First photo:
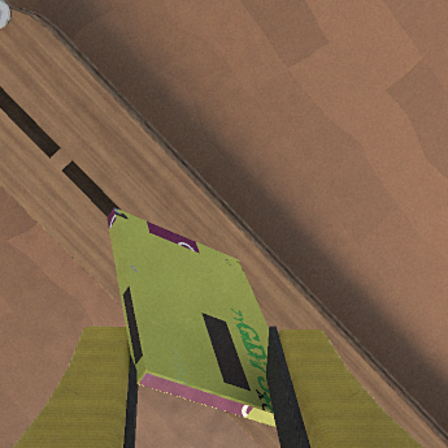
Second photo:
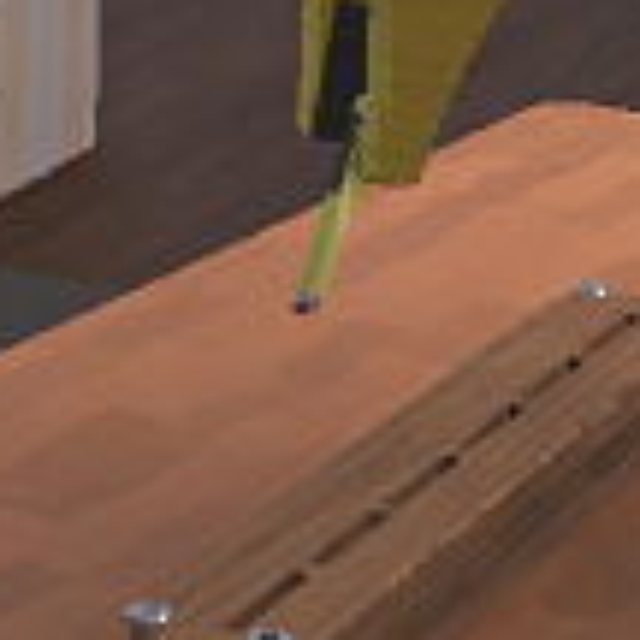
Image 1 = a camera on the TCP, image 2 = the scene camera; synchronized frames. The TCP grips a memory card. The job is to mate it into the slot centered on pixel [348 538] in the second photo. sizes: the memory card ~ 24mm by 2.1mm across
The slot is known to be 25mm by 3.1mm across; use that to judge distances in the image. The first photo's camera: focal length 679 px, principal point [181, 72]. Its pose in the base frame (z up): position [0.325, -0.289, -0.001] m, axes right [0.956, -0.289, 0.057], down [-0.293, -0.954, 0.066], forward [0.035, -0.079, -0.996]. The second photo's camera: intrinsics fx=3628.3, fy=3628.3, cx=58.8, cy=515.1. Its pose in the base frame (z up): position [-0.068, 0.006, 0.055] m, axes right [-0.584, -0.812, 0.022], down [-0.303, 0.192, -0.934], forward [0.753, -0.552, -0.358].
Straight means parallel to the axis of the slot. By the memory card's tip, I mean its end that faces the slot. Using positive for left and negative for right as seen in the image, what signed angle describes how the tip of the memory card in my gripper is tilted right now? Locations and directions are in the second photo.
13.9°

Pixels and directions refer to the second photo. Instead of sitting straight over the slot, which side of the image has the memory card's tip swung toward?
Left

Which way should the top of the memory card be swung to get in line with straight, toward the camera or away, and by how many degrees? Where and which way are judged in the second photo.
Toward the camera, 16.0°

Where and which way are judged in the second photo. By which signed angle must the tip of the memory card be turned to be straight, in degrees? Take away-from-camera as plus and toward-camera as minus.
+16.0°

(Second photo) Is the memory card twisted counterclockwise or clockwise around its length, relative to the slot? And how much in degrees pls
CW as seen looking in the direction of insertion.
Counterclockwise, 16.3°

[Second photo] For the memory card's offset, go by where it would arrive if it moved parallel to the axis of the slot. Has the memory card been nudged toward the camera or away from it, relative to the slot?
Away from it

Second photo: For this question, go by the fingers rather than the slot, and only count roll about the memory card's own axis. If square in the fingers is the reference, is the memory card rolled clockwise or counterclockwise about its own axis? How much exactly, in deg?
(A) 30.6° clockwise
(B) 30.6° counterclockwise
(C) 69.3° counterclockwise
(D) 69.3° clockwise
A

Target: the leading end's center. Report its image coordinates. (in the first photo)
[175, 238]

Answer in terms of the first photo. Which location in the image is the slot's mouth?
[109, 208]

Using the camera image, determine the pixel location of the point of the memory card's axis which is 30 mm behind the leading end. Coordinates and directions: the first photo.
[223, 391]

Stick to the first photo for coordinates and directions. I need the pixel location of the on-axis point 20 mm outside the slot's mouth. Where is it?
[104, 239]

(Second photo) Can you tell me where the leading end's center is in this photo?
[306, 313]

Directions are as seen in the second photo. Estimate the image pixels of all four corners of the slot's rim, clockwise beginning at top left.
[304, 563], [372, 510], [391, 514], [323, 567]

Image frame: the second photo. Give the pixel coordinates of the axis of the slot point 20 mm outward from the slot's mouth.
[355, 409]

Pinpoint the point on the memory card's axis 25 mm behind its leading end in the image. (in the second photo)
[355, 149]

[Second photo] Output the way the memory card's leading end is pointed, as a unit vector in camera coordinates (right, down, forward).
[-0.28, 0.95, 0.10]

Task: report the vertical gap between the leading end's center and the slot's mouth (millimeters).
31.2 mm

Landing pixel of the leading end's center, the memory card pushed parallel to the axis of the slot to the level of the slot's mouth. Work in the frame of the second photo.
[296, 512]

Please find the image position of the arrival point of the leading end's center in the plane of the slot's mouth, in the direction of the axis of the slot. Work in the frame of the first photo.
[168, 191]

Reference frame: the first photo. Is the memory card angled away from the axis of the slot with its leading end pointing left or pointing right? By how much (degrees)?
Left, 8.5°

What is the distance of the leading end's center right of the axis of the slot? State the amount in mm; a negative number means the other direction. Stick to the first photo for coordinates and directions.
+11.9

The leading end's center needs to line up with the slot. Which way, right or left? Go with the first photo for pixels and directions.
Left
